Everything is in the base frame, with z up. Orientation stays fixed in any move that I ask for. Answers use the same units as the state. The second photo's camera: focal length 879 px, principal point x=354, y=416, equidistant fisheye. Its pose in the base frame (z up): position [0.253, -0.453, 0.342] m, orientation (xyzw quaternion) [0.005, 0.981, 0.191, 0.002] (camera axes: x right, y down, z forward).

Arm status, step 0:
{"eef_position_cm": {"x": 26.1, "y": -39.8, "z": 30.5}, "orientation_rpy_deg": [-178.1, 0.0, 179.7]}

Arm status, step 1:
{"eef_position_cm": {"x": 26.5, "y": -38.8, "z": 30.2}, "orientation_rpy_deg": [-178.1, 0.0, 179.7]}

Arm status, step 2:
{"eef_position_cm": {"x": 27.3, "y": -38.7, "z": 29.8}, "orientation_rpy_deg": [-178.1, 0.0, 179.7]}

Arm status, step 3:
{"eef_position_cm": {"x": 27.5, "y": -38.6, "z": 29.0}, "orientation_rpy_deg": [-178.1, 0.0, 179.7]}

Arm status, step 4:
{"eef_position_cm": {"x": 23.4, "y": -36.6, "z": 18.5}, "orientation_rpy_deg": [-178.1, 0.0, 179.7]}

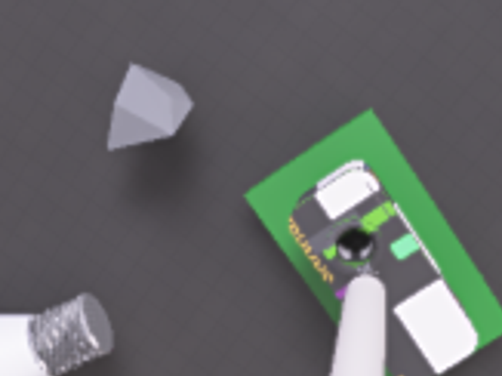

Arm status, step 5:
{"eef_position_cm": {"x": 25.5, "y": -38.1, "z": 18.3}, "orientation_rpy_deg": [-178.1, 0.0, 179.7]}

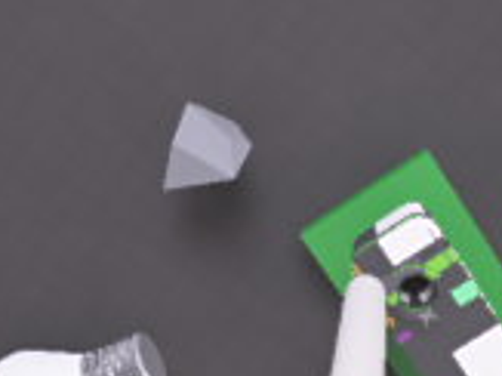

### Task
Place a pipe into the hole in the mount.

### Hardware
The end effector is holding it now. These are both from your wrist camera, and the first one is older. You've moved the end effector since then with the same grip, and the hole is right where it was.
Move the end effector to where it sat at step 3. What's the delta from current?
{"x": 2.0, "y": -0.5, "z": 10.7}

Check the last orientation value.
[-178.1, 0.0, 179.7]
